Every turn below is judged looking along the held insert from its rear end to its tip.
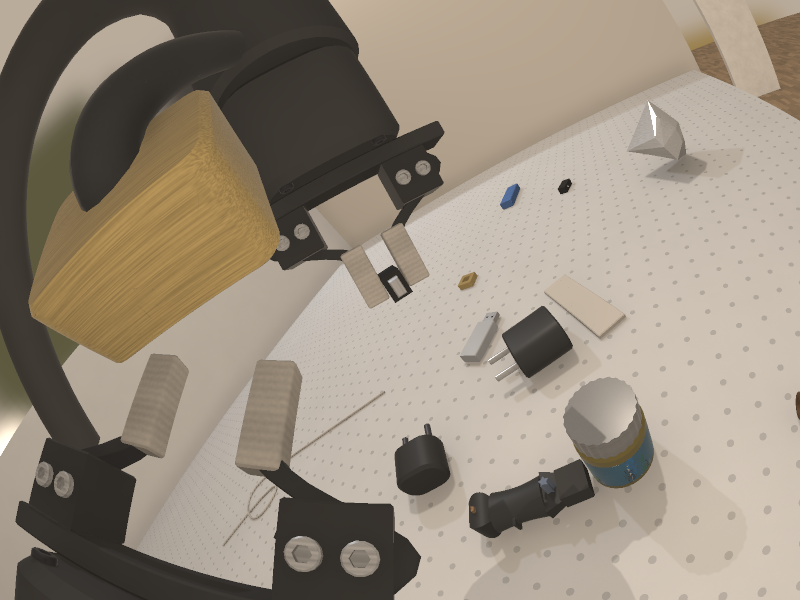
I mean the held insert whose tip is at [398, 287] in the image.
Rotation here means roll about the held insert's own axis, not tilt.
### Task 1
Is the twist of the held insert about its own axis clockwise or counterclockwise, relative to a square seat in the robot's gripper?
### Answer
clockwise
